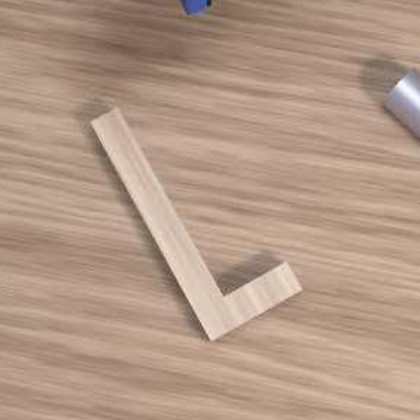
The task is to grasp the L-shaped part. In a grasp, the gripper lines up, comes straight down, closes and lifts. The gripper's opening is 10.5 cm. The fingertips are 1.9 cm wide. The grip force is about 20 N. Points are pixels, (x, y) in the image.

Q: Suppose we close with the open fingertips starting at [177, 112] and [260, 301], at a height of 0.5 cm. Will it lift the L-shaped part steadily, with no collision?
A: No.
